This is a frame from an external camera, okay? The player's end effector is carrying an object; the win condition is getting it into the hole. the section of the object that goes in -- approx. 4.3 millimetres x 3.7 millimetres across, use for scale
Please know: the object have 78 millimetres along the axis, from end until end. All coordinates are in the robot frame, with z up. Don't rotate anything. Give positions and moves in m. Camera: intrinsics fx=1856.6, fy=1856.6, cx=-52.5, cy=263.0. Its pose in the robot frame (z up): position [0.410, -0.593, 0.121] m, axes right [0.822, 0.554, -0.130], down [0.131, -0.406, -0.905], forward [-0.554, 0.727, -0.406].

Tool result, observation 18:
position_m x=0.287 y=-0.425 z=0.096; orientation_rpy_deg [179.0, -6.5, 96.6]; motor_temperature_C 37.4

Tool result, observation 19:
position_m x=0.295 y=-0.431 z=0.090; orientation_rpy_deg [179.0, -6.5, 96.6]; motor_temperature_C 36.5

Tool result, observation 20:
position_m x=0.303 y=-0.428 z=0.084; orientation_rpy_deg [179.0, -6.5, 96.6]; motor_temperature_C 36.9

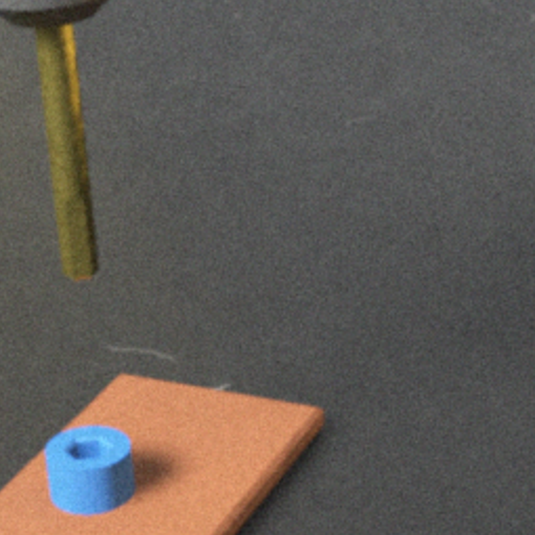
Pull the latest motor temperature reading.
36.9 C
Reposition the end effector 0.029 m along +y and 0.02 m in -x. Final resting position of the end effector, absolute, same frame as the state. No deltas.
x=0.283 y=-0.399 z=0.084
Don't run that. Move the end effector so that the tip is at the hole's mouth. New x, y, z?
x=0.303 y=-0.432 z=0.063
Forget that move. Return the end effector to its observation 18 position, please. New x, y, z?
x=0.287 y=-0.425 z=0.096
